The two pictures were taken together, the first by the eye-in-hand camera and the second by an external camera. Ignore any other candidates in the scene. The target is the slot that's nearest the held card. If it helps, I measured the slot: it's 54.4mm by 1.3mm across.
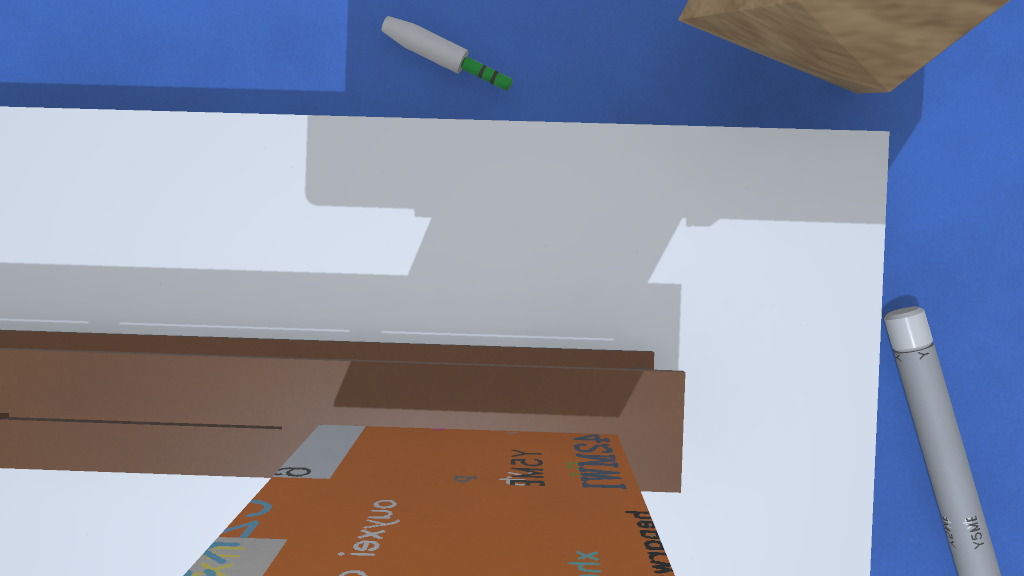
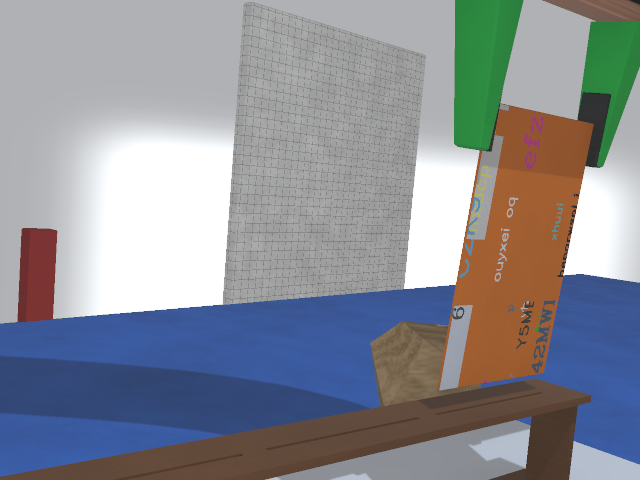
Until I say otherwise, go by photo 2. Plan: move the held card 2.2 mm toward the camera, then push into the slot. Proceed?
Not yet. Swing the held card's rear end 4° left and 3° away from the camera, pivoting on its tip. Then make that move, and slide it straight in.
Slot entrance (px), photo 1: [461, 432]
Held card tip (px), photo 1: [468, 431]
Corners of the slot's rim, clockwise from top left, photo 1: [324, 424], [599, 433], [599, 440], [324, 430]
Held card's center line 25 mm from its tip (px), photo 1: [456, 482]
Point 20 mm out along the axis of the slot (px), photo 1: [451, 458]
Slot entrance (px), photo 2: [492, 402]
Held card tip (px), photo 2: [494, 381]
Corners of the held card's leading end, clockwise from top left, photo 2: [440, 389], [539, 373], [541, 374], [442, 390]
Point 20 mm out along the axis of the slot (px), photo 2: [499, 341]
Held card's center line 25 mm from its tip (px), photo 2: [508, 306]
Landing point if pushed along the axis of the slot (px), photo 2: [491, 400]
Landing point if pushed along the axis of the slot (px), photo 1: [470, 424]
